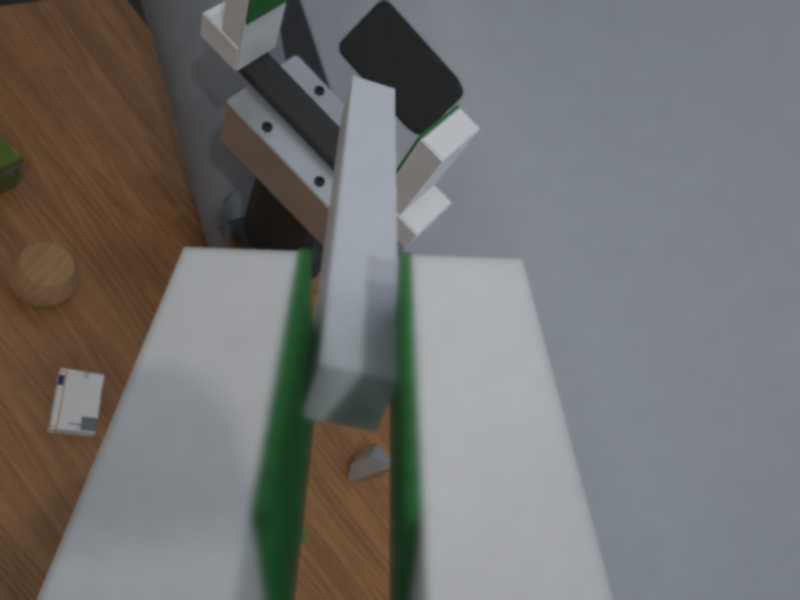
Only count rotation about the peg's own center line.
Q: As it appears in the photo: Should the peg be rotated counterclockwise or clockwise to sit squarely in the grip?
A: counterclockwise
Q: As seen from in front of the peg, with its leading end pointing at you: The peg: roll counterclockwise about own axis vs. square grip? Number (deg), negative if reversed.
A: 15
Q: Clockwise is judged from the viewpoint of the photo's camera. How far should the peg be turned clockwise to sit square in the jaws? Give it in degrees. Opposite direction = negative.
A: -15
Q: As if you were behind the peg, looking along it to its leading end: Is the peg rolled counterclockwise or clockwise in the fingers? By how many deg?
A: 15 degrees clockwise
